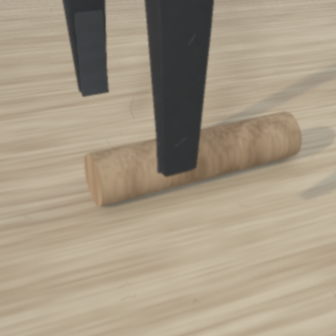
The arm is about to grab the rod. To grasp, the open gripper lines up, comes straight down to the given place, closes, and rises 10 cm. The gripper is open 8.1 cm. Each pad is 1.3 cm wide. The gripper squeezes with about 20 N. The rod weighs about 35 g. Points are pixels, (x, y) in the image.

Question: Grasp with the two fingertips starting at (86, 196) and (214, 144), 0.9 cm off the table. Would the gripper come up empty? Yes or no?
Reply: Yes
